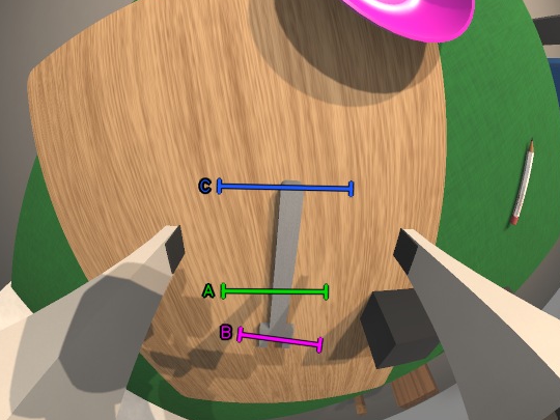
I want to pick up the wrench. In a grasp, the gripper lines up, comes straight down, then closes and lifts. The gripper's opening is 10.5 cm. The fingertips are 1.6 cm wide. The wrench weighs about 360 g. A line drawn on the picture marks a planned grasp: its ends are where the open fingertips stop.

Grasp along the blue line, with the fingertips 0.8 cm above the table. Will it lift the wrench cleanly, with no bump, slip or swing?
No.
